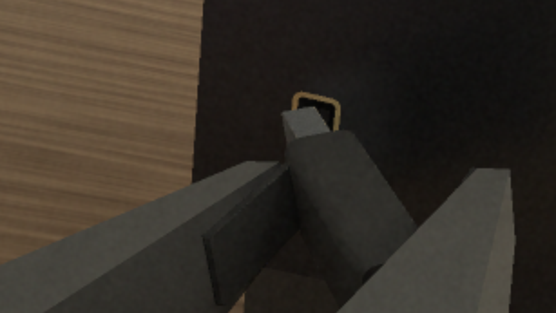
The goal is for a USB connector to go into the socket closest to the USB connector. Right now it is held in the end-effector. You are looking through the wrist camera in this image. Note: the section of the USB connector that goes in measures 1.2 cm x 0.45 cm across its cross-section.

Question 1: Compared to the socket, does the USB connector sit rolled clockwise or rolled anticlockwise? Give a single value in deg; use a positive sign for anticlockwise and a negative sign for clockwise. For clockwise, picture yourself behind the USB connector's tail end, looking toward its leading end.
13
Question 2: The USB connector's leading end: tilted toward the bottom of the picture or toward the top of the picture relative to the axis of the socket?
up
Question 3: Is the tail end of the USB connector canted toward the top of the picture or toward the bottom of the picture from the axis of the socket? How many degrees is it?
7° down
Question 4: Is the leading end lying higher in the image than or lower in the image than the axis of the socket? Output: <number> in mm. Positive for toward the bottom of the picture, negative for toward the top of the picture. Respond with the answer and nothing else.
-0.2
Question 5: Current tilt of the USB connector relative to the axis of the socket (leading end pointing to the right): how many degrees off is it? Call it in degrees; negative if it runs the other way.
-31
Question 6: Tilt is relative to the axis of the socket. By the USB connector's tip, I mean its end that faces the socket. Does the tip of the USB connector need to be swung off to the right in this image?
Yes.
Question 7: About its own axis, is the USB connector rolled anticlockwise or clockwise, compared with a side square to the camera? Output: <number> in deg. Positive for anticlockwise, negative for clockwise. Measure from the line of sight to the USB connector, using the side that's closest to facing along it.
-18
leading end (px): [304, 146]
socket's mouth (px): [313, 140]
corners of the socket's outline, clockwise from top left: [298, 95], [336, 104], [327, 184], [290, 175]
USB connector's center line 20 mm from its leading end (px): [342, 210]
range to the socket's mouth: 18.7 cm
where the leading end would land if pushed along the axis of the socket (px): [311, 139]
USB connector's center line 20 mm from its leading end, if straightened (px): [249, 203]
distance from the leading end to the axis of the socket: 0.3 mm
